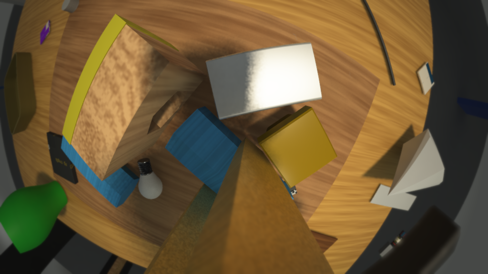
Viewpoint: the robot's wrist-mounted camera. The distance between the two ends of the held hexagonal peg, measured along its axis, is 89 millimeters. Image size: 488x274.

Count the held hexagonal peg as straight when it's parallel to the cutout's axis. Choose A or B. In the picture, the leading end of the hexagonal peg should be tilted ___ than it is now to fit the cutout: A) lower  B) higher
A
